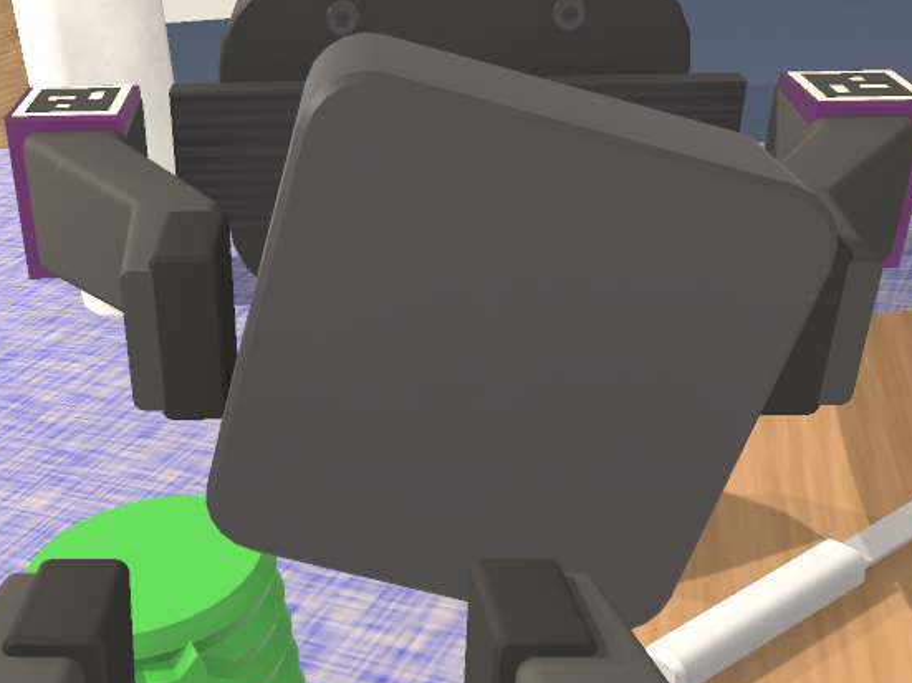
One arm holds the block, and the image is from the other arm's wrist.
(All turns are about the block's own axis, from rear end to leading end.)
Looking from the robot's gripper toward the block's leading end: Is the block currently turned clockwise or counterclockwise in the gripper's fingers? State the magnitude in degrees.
Counterclockwise, 16°
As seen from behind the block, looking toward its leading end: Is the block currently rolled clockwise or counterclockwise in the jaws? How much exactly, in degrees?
Counterclockwise, 16°
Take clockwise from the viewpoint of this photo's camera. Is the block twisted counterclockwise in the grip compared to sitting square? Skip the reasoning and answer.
No
